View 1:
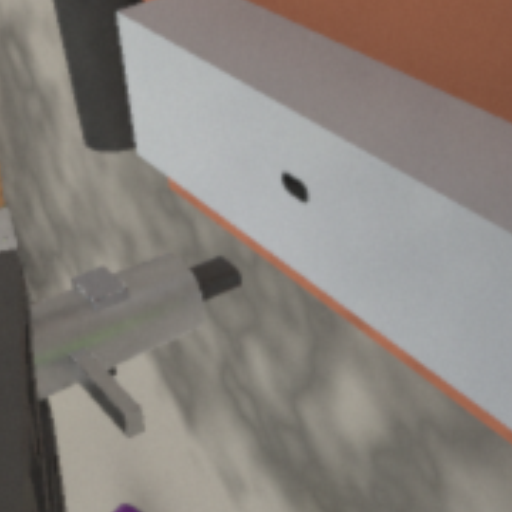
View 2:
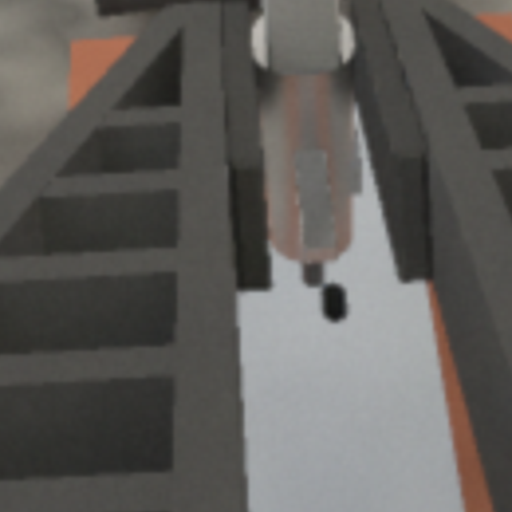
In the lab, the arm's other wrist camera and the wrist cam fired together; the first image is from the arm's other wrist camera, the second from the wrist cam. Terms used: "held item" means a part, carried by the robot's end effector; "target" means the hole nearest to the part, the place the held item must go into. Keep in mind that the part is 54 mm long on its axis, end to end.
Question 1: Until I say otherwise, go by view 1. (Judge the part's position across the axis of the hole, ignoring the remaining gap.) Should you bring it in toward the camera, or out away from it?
Out away from it

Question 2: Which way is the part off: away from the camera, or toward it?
toward

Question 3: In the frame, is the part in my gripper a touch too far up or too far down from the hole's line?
down

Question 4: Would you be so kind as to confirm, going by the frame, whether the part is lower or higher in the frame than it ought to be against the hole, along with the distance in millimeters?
Lower, 5.0 mm
